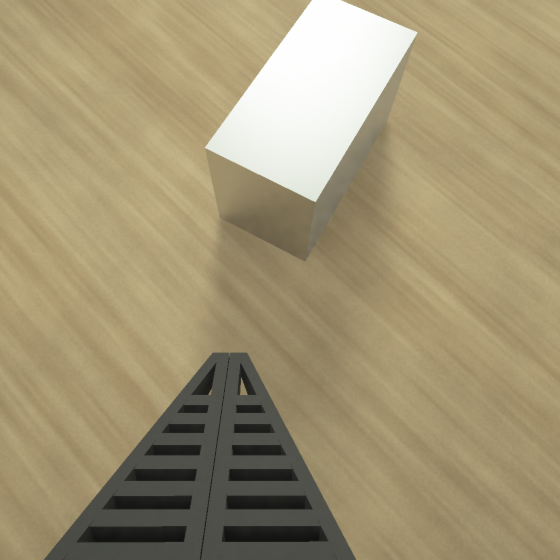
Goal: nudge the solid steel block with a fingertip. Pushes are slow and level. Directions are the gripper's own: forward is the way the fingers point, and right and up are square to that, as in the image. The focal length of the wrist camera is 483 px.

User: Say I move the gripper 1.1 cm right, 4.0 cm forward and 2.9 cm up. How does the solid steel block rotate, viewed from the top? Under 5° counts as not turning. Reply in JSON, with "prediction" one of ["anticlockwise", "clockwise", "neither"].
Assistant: {"prediction": "neither"}
